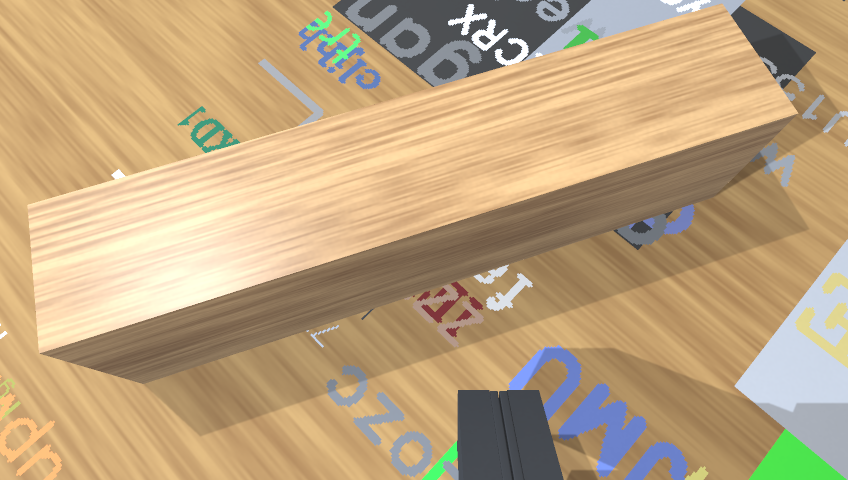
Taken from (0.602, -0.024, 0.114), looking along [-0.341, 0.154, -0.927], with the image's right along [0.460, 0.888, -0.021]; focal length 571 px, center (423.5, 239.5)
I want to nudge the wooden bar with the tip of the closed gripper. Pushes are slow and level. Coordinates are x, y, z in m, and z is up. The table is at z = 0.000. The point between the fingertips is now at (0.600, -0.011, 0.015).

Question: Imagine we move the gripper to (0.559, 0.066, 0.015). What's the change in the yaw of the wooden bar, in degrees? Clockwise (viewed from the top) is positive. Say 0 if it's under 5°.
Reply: -17
